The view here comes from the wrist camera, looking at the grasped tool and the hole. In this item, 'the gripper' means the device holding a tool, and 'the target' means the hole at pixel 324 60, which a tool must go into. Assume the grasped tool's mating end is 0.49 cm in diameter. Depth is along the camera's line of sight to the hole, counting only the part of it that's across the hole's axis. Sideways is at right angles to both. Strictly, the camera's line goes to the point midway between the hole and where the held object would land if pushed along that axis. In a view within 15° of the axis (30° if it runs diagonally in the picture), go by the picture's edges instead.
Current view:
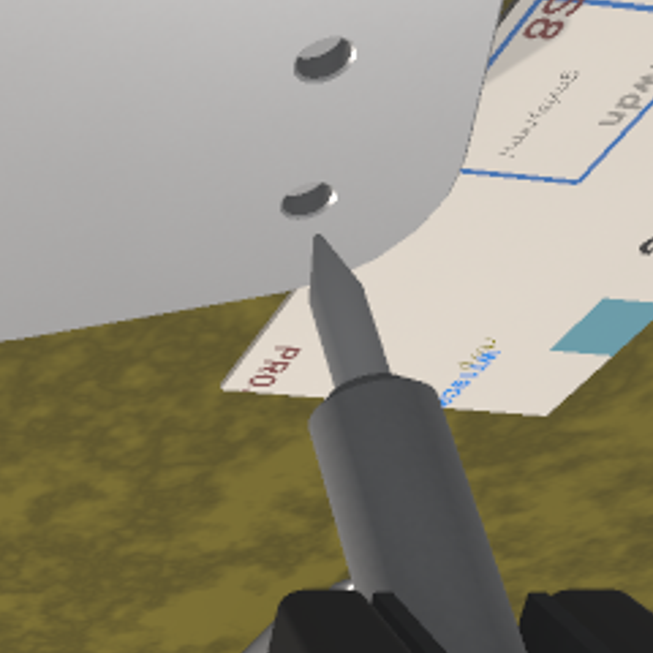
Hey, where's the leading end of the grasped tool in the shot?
(317, 236)
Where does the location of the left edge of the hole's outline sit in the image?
(297, 71)
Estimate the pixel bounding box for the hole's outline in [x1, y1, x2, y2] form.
[297, 39, 352, 80]
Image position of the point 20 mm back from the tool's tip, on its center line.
(369, 403)
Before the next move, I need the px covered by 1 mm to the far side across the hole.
6.8
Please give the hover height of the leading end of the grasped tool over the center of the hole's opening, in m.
0.017
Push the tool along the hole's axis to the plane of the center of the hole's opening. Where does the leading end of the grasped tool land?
(274, 114)
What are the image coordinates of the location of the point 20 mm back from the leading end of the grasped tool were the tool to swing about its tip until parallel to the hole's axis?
(374, 397)
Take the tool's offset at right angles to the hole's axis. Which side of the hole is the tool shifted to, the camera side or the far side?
The far side, 5 mm.
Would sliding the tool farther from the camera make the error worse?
Yes
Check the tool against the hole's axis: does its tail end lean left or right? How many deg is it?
1.6° left
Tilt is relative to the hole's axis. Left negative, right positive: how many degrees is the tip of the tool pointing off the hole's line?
1.6°
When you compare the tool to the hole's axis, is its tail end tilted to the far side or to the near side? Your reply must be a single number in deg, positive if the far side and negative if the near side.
2.2
